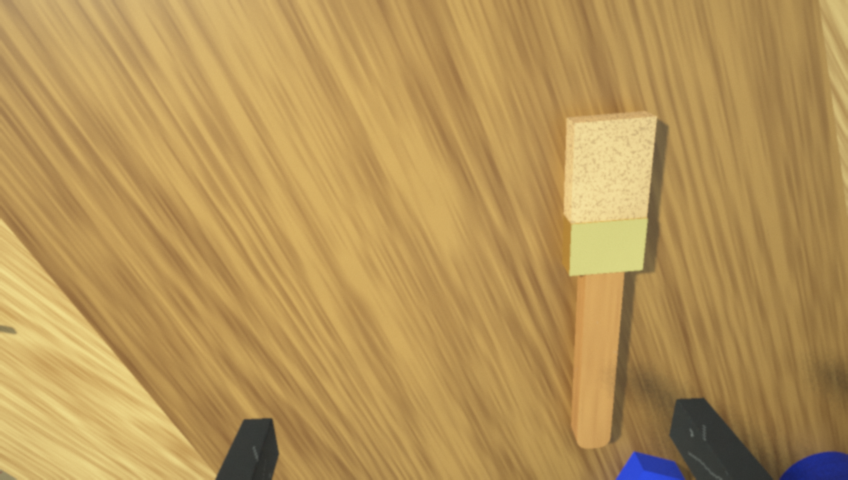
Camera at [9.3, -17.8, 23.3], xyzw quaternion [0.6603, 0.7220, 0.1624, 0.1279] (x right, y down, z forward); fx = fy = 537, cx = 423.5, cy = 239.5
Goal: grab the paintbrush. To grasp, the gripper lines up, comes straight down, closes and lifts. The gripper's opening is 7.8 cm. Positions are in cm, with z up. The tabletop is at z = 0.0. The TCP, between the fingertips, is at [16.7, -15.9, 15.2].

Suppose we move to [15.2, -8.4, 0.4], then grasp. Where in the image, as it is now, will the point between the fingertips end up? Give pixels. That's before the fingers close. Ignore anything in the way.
[607, 169]

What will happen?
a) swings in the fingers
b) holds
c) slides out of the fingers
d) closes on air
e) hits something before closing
b

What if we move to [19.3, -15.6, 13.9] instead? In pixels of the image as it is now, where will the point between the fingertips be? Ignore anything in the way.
[466, 473]
